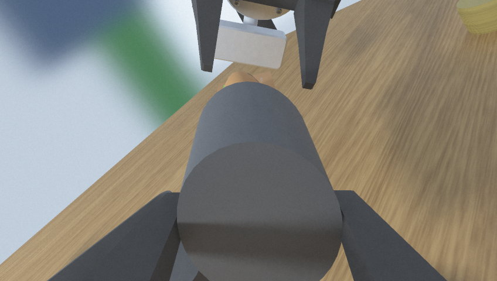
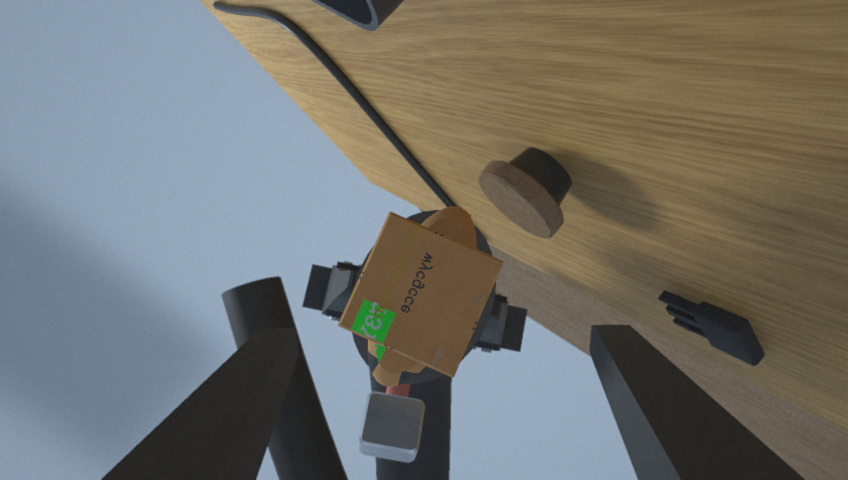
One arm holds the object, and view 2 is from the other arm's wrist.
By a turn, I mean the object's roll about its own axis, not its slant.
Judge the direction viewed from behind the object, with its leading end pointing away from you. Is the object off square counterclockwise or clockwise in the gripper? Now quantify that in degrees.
Counterclockwise, 12°
